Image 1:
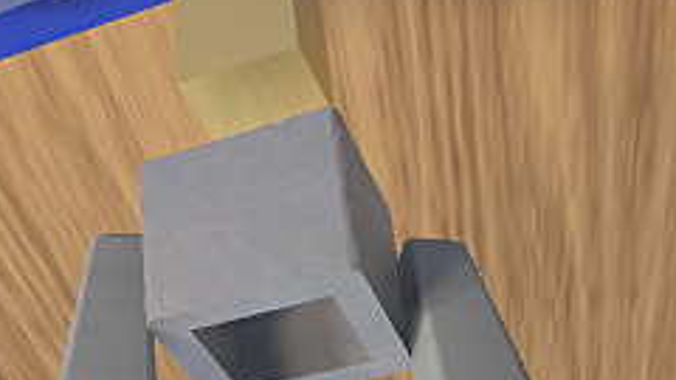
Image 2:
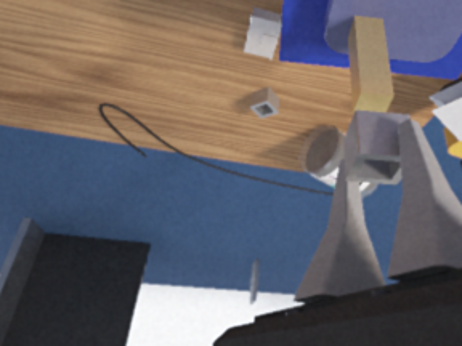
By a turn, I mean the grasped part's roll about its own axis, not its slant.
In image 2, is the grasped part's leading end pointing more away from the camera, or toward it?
Away

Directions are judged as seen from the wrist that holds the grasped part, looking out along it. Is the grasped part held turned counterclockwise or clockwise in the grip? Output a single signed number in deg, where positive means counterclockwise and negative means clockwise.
28

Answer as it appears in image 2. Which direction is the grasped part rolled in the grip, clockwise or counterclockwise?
Counterclockwise

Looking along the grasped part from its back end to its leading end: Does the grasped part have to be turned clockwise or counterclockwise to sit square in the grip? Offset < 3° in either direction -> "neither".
Clockwise
